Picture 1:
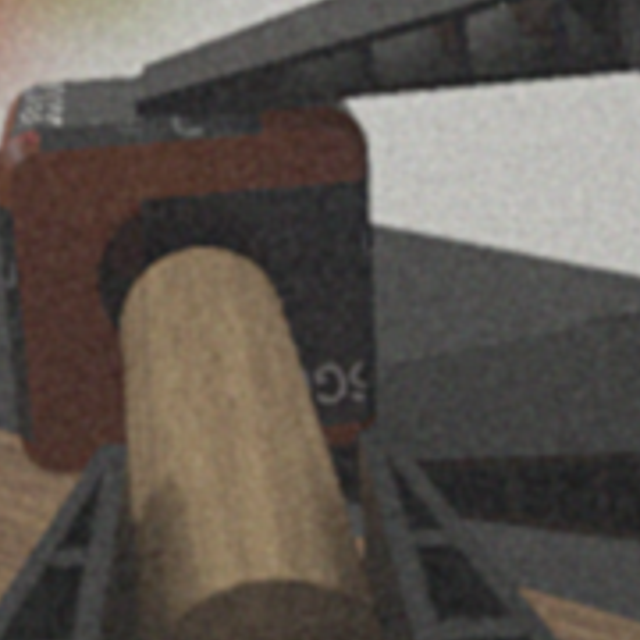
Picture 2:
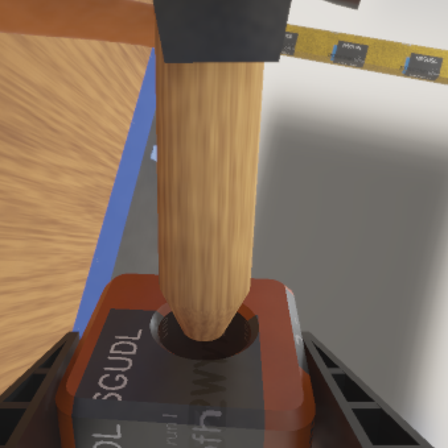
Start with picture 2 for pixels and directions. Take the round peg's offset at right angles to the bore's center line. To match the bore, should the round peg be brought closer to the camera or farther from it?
Farther
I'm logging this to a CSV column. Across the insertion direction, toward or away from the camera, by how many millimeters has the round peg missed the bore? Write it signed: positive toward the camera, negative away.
2.3
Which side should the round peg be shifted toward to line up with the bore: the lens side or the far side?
the far side
